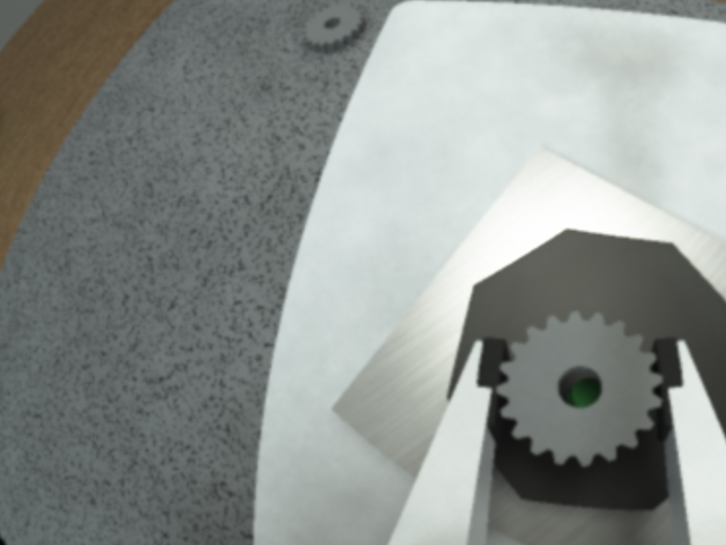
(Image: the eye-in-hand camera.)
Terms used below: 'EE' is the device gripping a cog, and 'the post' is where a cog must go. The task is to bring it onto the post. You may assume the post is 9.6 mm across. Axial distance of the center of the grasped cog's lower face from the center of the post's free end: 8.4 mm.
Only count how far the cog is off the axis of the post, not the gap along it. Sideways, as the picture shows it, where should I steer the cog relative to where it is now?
Further right
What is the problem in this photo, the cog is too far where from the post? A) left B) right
A
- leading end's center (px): (580, 390)
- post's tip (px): (589, 393)
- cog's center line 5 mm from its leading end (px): (580, 388)
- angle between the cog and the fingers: 70°
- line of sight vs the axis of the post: 8°
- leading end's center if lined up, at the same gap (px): (593, 391)
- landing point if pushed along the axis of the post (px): (576, 392)
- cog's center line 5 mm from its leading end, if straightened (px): (582, 388)
